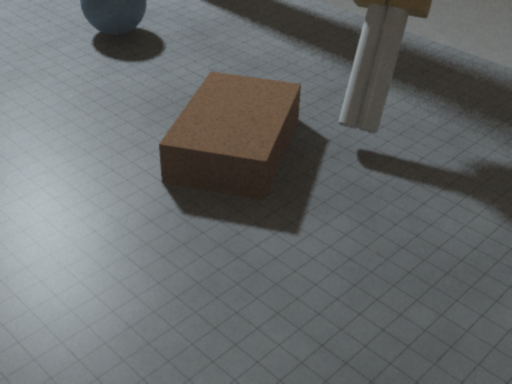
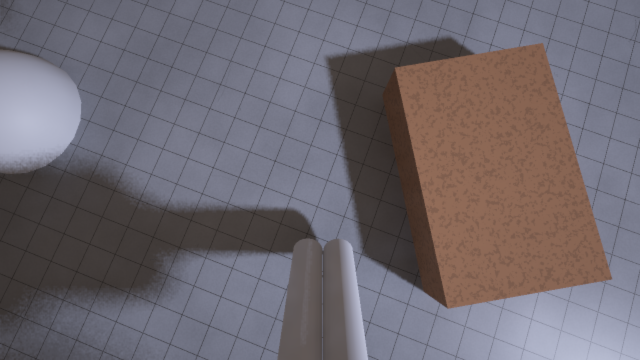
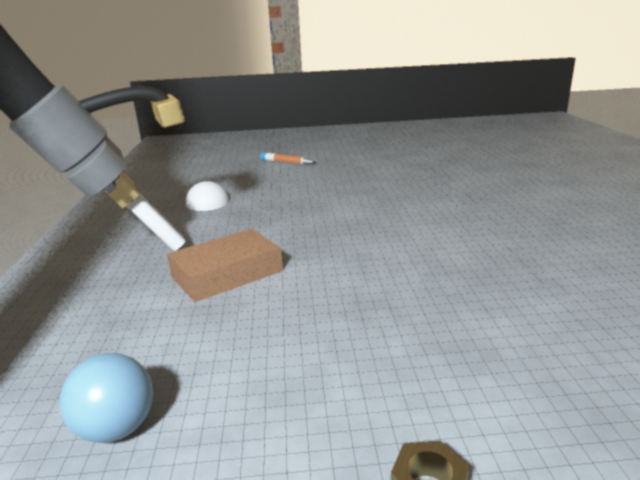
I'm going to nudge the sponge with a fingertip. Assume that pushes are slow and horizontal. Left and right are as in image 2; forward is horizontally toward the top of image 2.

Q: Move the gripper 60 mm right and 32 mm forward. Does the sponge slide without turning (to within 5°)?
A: Yes

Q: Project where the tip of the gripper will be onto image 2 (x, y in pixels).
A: (454, 180)

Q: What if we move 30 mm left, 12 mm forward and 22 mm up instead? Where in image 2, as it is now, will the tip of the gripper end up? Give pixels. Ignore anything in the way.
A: (242, 227)
